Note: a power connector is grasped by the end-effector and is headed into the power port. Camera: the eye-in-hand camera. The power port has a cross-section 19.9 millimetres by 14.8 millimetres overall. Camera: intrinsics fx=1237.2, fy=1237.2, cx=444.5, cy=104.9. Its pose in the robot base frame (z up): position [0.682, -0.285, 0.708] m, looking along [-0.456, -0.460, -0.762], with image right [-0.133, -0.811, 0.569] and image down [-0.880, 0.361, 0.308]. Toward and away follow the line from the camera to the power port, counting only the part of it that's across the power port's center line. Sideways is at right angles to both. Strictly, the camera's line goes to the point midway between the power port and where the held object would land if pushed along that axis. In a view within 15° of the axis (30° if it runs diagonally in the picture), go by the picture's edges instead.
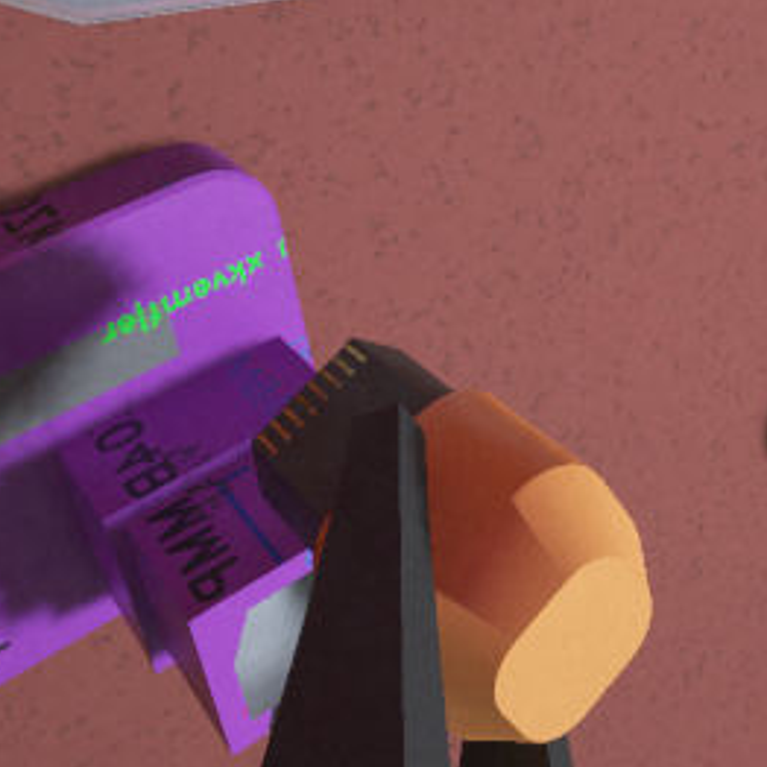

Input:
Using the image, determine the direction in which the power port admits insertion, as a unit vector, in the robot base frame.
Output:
[0.00, 0.00, -1.00]
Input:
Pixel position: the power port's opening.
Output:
(319, 622)
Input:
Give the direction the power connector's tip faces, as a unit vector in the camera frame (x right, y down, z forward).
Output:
[-0.57, -0.26, 0.78]
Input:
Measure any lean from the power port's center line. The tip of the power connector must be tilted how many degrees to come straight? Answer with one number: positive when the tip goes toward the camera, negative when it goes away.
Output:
+2°
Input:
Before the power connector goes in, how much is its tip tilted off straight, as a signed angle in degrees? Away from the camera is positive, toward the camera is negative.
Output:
+2°
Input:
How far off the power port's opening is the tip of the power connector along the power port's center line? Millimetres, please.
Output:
3 mm
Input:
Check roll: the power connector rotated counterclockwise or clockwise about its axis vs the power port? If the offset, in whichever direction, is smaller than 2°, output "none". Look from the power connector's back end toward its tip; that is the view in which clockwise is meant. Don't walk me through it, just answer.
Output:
counterclockwise
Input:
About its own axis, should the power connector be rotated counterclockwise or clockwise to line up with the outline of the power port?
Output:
clockwise
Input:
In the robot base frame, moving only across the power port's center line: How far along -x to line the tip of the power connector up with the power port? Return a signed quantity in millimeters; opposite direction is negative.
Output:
26
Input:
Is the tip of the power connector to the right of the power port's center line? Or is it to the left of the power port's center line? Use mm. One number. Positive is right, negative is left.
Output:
14
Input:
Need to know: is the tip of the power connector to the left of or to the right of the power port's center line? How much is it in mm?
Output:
right, 14 mm
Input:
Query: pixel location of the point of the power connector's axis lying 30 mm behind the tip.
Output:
(527, 604)
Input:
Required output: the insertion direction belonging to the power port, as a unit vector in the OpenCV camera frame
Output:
[-0.57, -0.31, 0.76]
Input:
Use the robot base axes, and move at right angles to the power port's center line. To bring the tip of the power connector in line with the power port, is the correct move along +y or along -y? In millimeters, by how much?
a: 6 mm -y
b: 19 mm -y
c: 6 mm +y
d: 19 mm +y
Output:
c
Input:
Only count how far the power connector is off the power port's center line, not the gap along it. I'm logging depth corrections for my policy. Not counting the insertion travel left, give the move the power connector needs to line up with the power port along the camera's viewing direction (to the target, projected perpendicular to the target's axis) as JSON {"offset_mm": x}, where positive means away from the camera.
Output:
{"offset_mm": 23}
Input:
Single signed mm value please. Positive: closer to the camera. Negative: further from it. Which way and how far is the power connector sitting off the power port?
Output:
23
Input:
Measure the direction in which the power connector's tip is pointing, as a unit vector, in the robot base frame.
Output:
[-0.05, 0.01, -1.00]
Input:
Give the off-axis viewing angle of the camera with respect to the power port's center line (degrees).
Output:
51°
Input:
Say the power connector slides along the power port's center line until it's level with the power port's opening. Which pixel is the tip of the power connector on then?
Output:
(320, 409)
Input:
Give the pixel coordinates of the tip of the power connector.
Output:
(337, 427)
